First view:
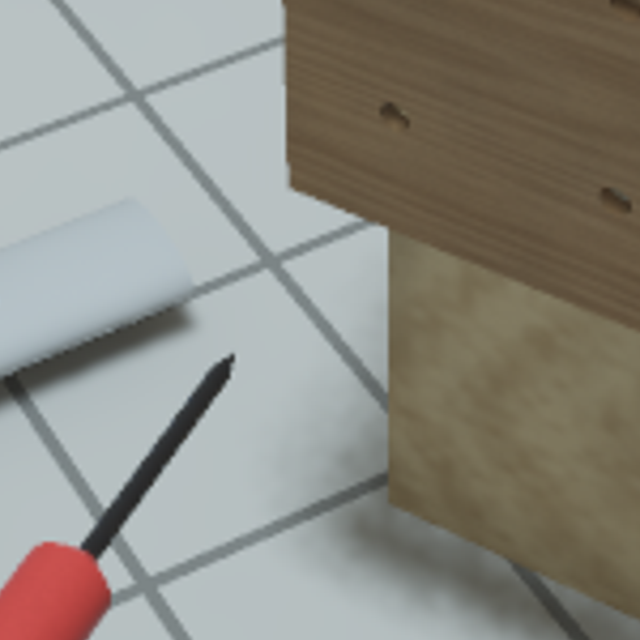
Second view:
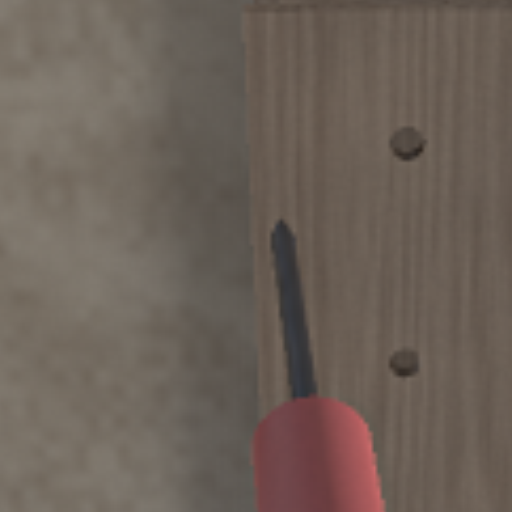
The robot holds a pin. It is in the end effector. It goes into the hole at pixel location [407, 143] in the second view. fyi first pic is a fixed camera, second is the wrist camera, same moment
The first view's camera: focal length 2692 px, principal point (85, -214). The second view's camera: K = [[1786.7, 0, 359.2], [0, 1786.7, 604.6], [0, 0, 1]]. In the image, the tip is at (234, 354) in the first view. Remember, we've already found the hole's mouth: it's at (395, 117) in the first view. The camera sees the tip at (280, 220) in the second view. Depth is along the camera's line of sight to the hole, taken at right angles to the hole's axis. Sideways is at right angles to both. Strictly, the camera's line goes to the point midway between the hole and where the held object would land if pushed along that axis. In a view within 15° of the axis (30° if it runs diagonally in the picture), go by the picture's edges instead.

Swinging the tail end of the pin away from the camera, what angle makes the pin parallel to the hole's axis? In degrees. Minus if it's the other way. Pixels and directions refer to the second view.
-6
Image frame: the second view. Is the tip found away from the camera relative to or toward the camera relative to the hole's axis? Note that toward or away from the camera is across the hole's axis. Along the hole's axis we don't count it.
Toward
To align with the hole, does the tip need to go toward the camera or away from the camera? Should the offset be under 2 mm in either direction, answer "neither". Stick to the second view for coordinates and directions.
Away
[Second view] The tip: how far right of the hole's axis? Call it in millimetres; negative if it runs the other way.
-13.0
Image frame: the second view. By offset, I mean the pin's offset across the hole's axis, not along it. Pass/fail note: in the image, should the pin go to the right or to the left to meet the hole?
To the right
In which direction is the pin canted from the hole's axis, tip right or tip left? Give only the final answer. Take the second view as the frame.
Left
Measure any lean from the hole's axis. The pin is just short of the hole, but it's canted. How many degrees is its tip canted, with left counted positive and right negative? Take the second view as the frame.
+5°
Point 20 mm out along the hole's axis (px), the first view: (301, 224)
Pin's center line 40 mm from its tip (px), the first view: (51, 604)
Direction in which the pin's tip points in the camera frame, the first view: [0.48, -0.44, 0.76]
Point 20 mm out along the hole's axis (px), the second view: (414, 214)
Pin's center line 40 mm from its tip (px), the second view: (314, 471)
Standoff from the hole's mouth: 29.1 mm
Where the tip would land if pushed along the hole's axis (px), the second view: (286, 115)
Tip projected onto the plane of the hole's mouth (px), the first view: (370, 194)
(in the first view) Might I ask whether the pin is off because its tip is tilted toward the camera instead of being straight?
No
